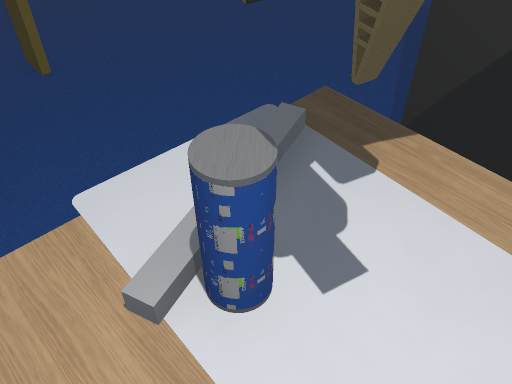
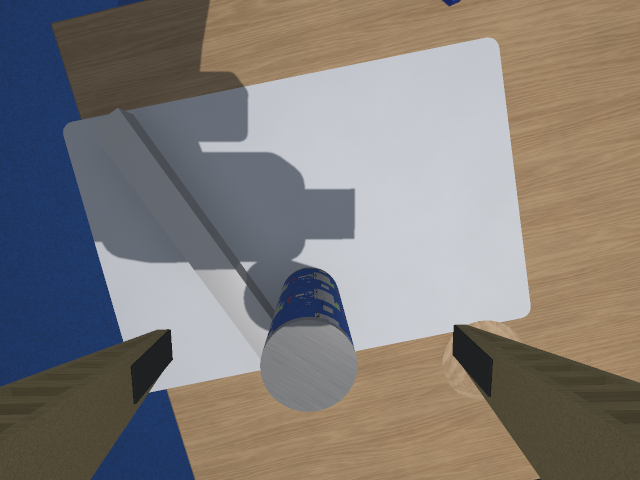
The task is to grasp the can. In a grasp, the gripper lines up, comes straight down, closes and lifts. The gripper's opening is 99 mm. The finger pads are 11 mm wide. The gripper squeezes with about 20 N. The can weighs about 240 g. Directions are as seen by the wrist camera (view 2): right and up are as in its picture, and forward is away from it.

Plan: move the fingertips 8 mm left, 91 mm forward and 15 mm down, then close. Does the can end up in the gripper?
Yes.

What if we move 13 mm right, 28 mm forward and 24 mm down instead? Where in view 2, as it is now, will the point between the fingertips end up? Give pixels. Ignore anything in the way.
[344, 377]

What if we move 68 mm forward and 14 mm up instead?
[315, 280]

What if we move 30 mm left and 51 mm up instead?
[228, 197]

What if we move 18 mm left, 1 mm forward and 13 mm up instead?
[262, 303]

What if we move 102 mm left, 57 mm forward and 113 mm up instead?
[116, 89]

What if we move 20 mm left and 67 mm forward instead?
[279, 306]

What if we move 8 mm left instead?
[290, 342]
